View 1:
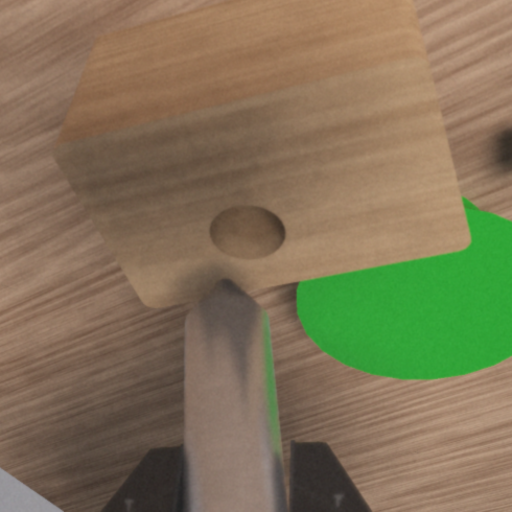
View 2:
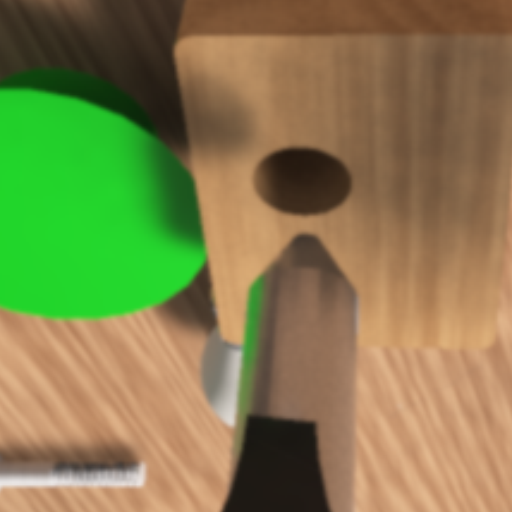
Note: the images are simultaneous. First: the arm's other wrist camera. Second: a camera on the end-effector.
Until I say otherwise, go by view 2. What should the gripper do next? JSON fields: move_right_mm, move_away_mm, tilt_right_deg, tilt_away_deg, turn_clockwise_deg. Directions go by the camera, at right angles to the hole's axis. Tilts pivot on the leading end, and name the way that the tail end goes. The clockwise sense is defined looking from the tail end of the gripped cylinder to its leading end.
{"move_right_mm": -1.1, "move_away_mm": 3.1, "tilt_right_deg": 0, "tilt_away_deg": -6, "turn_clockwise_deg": 0}
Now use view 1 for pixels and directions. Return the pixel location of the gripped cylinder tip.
(225, 286)
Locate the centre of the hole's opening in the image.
(247, 233)
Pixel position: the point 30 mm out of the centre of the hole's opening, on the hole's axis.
(239, 371)
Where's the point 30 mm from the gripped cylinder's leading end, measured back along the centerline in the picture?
(232, 445)
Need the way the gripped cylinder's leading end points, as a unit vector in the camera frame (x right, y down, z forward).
[-0.06, -0.57, 0.82]
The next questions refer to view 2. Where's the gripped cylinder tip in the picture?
(306, 241)
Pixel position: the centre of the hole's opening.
(302, 182)
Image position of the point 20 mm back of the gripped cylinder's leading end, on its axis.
(297, 386)
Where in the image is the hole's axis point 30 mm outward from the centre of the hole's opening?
(289, 366)
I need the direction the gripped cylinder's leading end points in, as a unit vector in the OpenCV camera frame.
[0.07, -0.70, 0.71]
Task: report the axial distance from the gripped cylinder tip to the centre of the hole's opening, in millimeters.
13.3 mm
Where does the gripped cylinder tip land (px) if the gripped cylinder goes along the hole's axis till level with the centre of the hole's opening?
(311, 167)
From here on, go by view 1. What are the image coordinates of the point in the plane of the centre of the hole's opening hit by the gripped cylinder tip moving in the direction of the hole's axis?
(230, 230)
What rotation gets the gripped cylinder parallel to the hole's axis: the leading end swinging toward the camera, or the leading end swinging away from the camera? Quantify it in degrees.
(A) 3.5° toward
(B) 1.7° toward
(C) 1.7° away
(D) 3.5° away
B
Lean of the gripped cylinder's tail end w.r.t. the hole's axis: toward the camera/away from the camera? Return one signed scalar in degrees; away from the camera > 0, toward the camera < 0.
-1.7
